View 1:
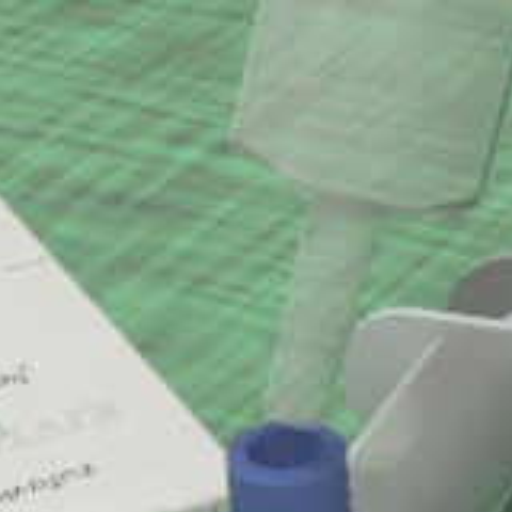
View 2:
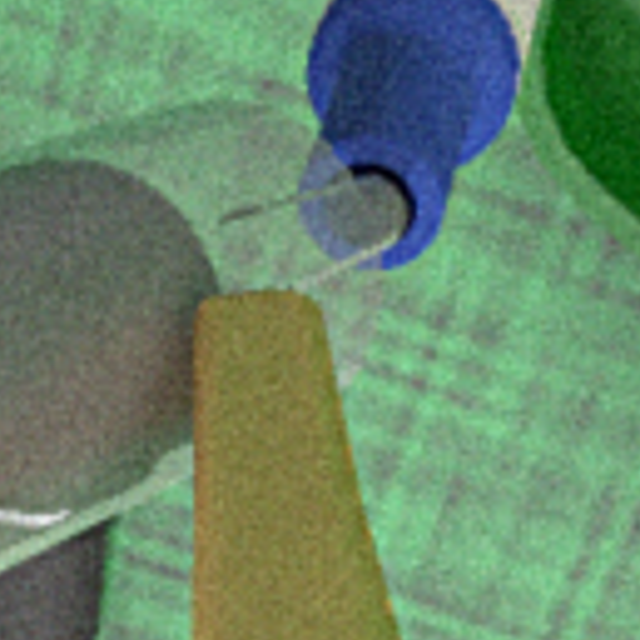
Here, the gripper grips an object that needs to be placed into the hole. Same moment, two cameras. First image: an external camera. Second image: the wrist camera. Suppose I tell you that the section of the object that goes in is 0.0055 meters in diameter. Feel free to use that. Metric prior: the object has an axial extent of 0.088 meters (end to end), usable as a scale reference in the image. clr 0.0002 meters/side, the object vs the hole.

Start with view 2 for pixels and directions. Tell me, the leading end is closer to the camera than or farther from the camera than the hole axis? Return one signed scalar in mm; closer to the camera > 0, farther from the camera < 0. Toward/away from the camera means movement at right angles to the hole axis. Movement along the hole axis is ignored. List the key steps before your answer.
View 2: leading end at (371, 213), hole at (369, 206)
View 1: leading end at (293, 417), hole at (285, 448)
Let g be the gap along the axis, d the offset away from view 2's camera, and s the offset to the right in view 2
s ≈ 0.3 mm
In view 2 it looks 0.3 mm out along the axis: 0.44 g + 0.9 d = 0.3
In view 1 it looks 2.2 mm out along the axis: 0.85 g + 0.29 d - 0.43 s = 2.2
Solving: g = 3.2 mm, d = -1.2 mm
So: +1.2
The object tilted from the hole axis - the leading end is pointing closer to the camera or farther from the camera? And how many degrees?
9° farther
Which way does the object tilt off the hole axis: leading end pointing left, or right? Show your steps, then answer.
Leading end at (371, 213)
30 mm back along its center line: (129, 304)
If it were straight, that would be at (292, 463)
The difference has a component of 203.5 px left
At about 19.78 px/mm, that's 203.5 / 19.78 = 10.3 mm
Its back end leans asin(10.3 / 30) = 20° that way, so its leading end points right
So: Right
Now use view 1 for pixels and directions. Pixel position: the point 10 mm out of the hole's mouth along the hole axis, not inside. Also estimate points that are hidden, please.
(274, 328)
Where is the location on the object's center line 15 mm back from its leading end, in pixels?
(343, 219)
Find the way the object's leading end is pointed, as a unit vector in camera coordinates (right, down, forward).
[-0.23, 0.88, 0.41]
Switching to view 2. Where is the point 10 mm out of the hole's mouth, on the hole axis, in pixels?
(345, 279)
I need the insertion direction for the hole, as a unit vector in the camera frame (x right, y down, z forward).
[0.22, -0.42, 0.88]
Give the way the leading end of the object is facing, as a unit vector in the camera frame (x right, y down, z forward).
[0.50, -0.16, 0.85]
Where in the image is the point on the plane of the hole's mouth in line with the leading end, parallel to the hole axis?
(378, 191)
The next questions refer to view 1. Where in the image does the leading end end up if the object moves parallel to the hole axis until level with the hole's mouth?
(296, 453)
